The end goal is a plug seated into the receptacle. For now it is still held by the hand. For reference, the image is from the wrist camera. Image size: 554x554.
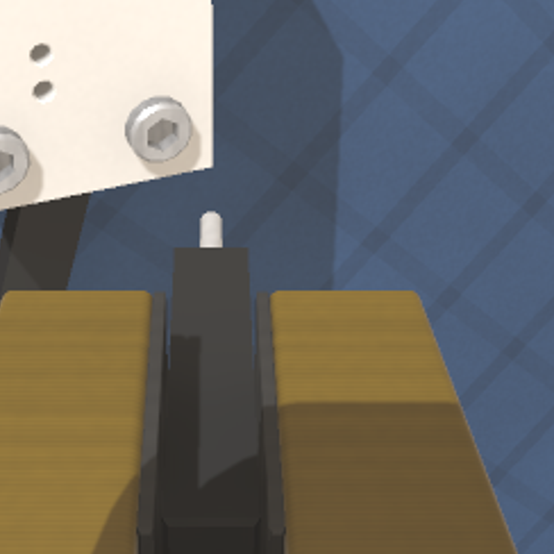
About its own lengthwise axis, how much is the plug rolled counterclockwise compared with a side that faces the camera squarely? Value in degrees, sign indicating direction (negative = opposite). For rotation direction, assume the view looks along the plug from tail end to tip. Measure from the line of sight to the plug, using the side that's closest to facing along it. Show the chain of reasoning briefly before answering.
Across its tip, its midline runs from (201, 242) to (220, 242)
Square to the camera, that would run from (201, 242) to (220, 242)
So it's rolled about 0°
Answer: 0
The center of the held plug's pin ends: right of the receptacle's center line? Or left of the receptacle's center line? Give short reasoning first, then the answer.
Tip at (211, 242), receptacle at (42, 73)
Gap along the axis ≈ 29.4 mm
Pushed straight in, it lands at (86, 68)
Its miss has a component of 43.8 px right
Scale that way ≈ 11.37 px/mm
Offset = 43.8 / 11.37 = 3.9 mm
Answer: Right
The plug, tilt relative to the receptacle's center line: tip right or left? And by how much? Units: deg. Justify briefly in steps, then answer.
Tip at (211, 242)
20 mm back along its center line: (211, 456)
If it were straight, that would be at (348, 434)
The difference has a component of 131.2 px left
At about 17.8 px/mm, that's 131.2 / 17.8 = 7.4 mm
Its tail end leans asin(7.4 / 20) = 22° that way, so its tip points right
Answer: Right, 22 degrees
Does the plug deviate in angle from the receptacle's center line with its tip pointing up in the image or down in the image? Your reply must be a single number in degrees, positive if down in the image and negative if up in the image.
-1
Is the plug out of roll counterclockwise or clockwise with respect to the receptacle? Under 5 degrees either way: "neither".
neither
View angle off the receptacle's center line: 28 degrees
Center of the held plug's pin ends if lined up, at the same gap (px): (156, 252)
